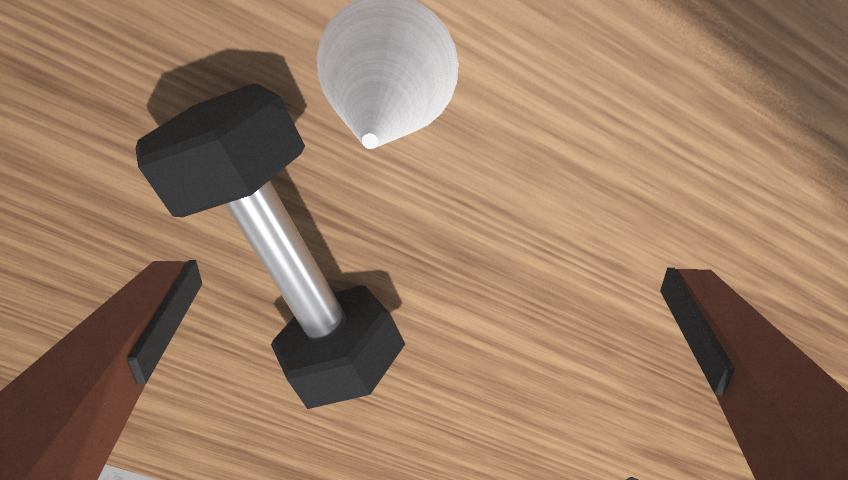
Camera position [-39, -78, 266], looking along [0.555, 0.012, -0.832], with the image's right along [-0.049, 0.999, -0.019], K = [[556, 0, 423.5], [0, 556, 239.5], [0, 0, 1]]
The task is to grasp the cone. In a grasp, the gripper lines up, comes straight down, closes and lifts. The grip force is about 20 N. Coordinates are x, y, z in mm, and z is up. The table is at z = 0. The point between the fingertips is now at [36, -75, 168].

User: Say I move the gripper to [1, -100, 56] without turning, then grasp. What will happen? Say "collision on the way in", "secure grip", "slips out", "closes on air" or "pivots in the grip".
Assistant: closes on air

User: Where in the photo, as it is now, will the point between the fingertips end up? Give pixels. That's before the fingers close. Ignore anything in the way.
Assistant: [367, 1]

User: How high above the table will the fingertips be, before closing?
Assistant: 56 mm

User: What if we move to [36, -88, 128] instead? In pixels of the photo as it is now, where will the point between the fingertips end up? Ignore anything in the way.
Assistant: [386, 186]

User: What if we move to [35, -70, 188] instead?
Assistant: [459, 338]

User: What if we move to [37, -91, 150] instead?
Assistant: [366, 234]
